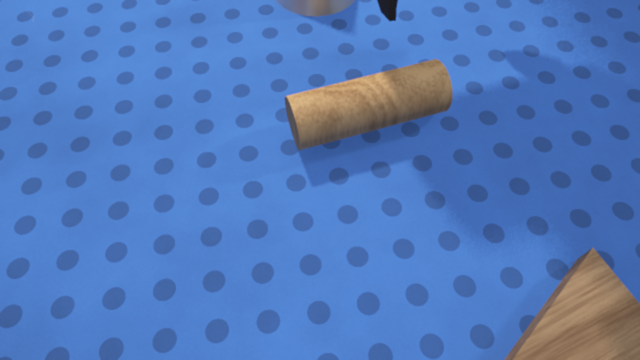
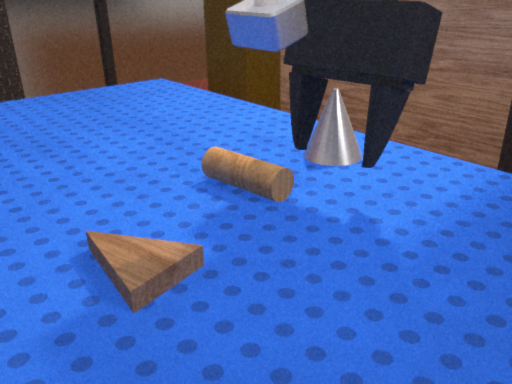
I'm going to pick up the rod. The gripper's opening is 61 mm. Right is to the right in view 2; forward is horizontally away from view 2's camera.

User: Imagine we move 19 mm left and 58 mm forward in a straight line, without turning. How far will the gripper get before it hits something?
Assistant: All the way
